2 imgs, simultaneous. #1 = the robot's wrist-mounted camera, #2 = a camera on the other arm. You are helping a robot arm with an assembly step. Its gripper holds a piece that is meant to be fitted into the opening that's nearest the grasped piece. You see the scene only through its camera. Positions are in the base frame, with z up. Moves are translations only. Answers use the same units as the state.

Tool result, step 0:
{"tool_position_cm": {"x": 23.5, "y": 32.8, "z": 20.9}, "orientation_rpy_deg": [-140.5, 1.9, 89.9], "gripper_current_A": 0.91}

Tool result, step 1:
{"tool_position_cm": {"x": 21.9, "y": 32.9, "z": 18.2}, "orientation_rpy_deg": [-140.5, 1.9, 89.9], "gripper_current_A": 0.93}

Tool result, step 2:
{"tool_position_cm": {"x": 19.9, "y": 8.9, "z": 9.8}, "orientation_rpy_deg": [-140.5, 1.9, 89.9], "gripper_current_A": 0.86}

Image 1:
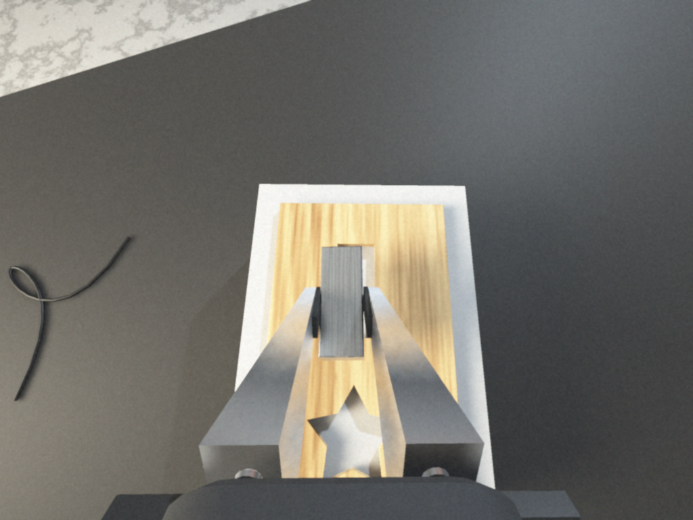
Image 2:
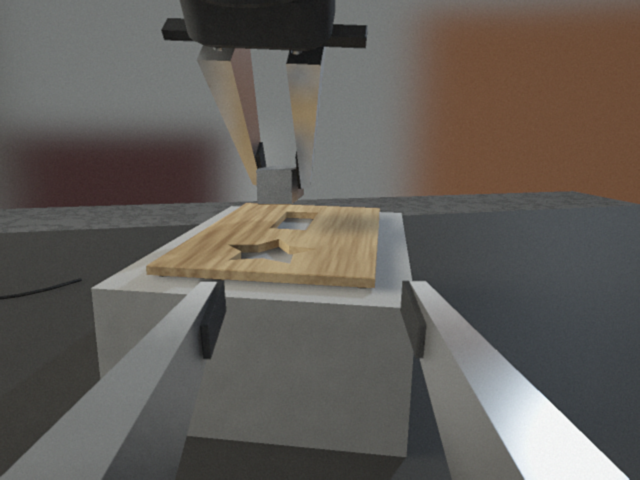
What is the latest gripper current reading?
0.86 A
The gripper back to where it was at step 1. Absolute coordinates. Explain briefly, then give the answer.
Now at {"x": 19.9, "y": 8.9, "z": 9.8}
Move by {"x": 2.0, "y": 24.0, "z": 8.4}
x: 19.9 + 2.0 = 21.9
y: 8.9 + 24.0 = 32.9
z: 9.8 + 8.4 = 18.2
Final answer: {"x": 21.9, "y": 32.9, "z": 18.2}
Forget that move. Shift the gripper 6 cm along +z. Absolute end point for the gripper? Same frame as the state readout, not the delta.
{"x": 19.9, "y": 8.9, "z": 15.8}
